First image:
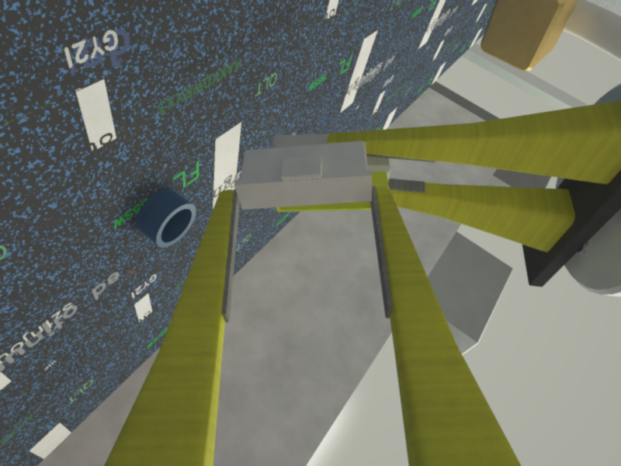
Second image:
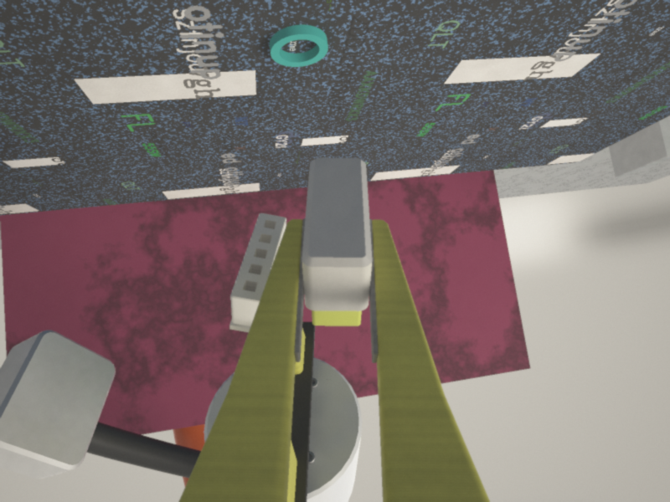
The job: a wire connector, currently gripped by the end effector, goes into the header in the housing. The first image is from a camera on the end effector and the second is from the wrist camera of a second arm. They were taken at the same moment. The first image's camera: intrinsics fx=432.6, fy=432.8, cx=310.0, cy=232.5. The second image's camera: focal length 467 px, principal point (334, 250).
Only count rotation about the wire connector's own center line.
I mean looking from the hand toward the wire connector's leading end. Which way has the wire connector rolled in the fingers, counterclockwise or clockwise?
Counterclockwise
